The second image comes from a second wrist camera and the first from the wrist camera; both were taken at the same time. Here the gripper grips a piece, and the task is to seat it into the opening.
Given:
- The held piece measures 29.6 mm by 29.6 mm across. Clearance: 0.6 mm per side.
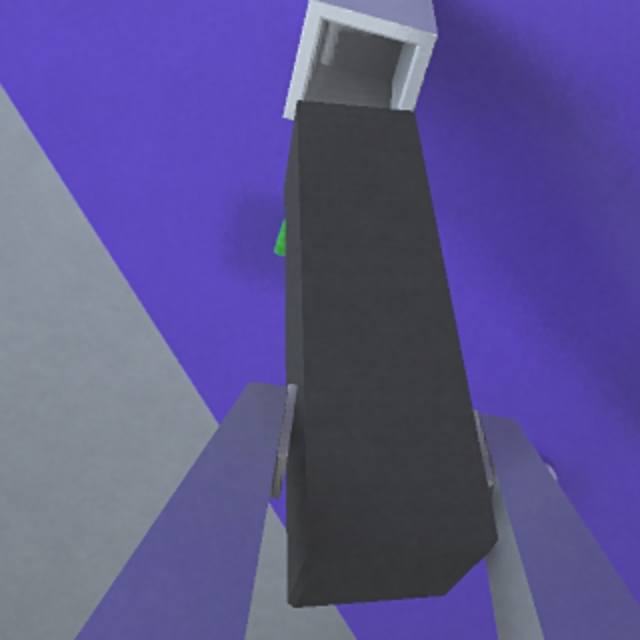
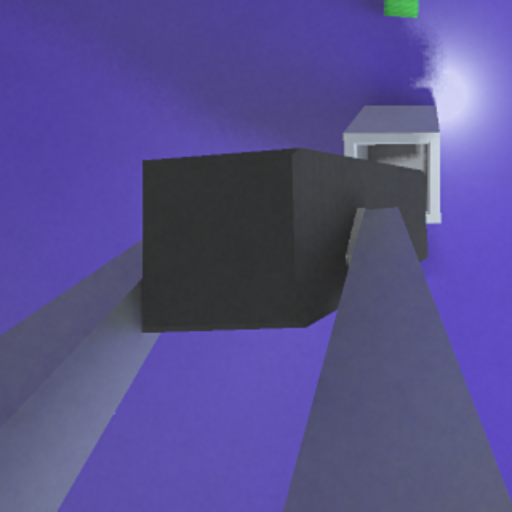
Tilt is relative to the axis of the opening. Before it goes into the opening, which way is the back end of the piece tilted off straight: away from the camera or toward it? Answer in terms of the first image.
The back end is tilted 18° away from the camera.

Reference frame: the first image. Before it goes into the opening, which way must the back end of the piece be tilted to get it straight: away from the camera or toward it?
The back end must be tilted 18° toward the camera.

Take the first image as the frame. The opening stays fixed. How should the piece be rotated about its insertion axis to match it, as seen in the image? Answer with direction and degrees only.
clockwise 4 degrees

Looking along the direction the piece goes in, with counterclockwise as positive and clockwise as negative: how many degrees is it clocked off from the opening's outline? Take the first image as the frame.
4°

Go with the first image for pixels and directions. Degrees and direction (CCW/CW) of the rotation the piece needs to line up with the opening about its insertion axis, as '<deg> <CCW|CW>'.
4 CW

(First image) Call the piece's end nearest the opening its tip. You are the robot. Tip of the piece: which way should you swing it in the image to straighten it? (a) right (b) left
a

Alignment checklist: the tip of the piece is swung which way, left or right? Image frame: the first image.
left
